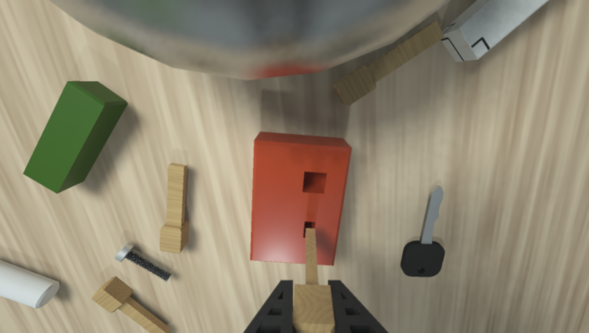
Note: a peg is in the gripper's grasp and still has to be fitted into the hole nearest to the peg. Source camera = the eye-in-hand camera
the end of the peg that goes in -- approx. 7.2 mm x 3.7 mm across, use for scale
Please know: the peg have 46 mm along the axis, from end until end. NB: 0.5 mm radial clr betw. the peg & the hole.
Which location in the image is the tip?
x=310, y=235
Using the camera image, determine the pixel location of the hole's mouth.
x=309, y=229
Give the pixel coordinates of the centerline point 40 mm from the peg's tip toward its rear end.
x=312, y=322
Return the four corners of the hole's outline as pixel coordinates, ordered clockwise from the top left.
x=304, y=221, x=315, y=222, x=313, y=238, x=302, y=237
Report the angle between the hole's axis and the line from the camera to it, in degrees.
32°
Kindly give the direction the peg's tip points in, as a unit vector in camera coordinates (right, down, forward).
[0.04, -0.31, 0.95]
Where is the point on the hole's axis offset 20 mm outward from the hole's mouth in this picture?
x=312, y=260
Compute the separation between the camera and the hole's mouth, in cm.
11.4 cm
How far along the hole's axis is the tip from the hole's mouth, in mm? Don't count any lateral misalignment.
6.3 mm
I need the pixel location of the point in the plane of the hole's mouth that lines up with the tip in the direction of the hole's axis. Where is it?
x=309, y=227
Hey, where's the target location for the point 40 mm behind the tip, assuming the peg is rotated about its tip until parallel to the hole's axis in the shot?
x=319, y=323
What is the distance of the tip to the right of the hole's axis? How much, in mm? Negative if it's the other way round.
0.2
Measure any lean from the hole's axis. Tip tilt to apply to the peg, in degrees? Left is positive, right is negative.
+2°
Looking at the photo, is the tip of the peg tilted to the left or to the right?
To the right.
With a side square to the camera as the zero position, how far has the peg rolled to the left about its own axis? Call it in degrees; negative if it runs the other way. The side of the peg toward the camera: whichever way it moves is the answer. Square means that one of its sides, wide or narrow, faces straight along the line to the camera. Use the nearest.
-2
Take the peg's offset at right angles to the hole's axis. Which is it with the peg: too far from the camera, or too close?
Too close to the camera, 1.2 mm.
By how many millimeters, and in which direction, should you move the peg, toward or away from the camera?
1.2 mm away from the camera
